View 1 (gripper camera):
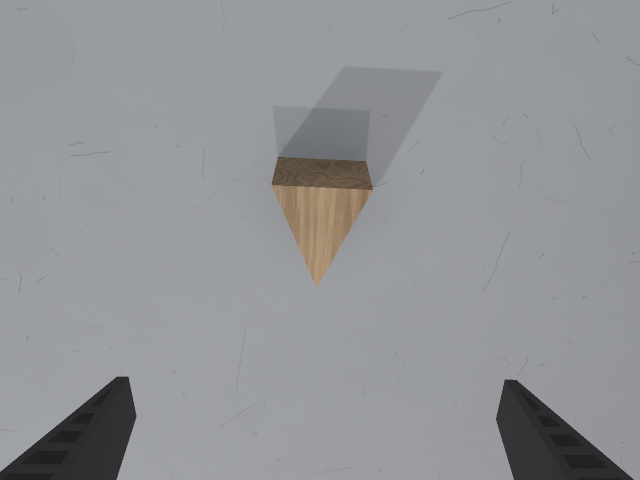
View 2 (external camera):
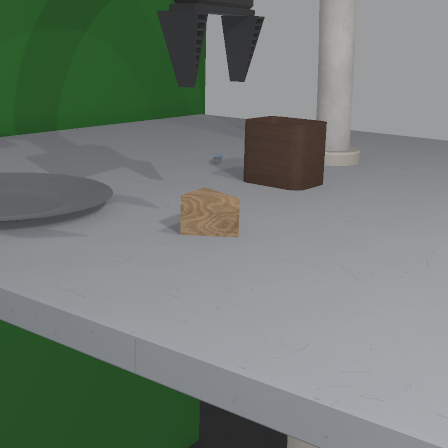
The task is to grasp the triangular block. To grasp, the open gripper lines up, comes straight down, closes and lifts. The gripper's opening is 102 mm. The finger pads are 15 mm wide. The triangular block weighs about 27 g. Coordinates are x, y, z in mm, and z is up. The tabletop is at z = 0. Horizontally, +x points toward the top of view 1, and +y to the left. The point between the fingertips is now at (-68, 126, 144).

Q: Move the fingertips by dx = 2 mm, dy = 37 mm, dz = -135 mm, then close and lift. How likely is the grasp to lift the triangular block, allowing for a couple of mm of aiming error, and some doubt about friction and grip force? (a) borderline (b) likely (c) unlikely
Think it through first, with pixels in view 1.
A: Open fingertips: (144, 200) and (346, 202)
Their height above the table: 9 mm
Way in: a finger hits the triangular block at (356, 213).
Answer: c

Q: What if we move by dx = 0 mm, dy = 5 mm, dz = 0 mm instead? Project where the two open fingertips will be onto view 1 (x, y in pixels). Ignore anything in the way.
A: (113, 396) and (481, 399)

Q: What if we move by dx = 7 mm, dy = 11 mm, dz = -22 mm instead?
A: (116, 328) and (446, 331)

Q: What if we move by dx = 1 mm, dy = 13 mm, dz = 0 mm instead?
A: (84, 394) and (453, 397)

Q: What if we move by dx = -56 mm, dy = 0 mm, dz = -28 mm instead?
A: (181, 455) and (453, 457)

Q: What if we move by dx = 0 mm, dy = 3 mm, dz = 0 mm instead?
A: (121, 396) and (488, 399)

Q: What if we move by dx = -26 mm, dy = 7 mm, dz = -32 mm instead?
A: (153, 386) and (440, 388)
